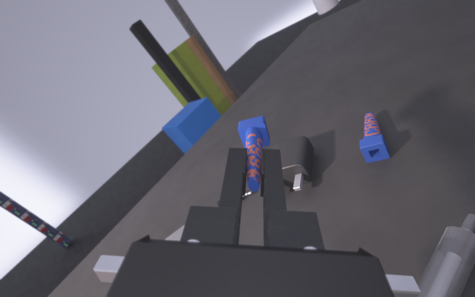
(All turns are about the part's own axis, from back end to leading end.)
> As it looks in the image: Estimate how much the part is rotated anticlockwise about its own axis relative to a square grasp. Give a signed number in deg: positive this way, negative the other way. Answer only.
17.0

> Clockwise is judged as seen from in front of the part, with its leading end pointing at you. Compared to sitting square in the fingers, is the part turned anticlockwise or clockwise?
Clockwise

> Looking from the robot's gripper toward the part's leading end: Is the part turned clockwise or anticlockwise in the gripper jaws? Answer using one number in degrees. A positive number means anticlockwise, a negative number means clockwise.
17.0

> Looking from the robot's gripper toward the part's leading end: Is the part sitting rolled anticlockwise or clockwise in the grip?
Anticlockwise

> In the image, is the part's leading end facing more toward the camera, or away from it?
Away
